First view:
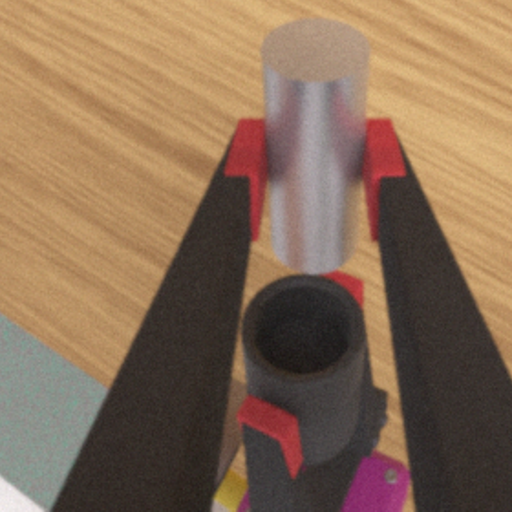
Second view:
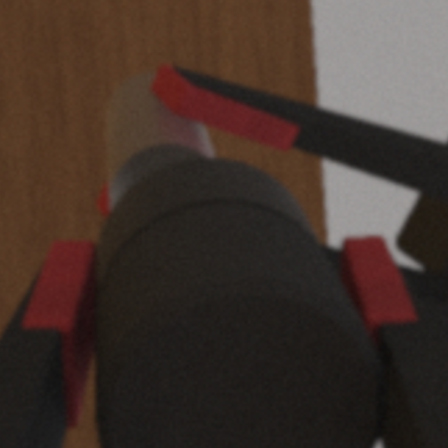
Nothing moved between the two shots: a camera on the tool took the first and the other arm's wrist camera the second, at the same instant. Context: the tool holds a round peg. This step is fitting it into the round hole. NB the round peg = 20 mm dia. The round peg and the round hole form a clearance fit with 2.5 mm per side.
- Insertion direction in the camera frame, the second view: [0.13, 0.31, -0.94]
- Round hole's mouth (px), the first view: (303, 324)
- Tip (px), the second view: (168, 199)
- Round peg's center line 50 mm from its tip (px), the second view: (152, 121)

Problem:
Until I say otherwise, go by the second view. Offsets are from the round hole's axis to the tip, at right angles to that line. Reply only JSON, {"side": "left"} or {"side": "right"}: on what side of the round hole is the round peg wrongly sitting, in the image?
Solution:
{"side": "left"}

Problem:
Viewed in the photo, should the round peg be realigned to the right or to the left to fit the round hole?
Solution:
Right
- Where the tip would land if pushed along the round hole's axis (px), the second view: (182, 270)
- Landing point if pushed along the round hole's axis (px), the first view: (314, 316)
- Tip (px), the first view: (314, 237)
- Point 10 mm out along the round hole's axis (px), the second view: (199, 235)
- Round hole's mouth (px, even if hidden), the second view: (205, 260)
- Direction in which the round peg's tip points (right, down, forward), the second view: [0.13, 0.31, -0.94]

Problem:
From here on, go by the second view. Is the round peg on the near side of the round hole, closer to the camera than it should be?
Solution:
No

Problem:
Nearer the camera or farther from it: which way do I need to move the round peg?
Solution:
Nearer the camera.
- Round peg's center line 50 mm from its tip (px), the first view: (315, 62)
